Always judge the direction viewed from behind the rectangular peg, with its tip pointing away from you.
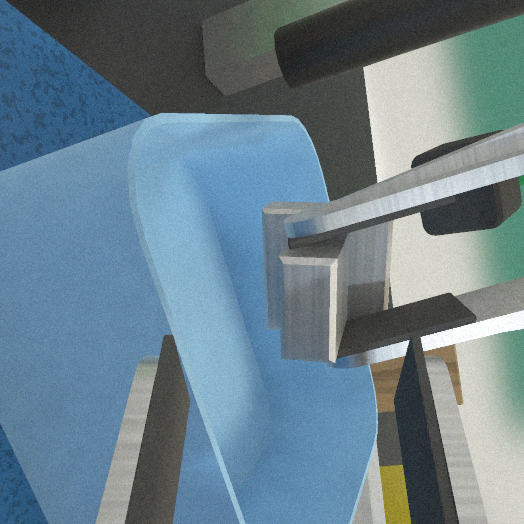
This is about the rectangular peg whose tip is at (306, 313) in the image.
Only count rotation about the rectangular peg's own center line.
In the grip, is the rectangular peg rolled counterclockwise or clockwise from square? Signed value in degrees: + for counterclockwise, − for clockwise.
16
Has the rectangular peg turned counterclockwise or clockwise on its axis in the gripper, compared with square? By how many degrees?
Counterclockwise, 16°
